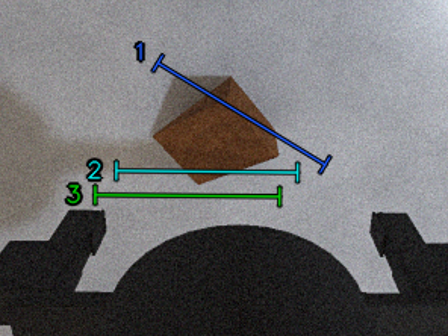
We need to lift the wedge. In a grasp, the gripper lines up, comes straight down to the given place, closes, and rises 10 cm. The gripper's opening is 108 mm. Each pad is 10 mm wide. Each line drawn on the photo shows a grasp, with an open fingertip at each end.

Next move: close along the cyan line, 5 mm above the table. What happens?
It slips out of the fingers as they lift.
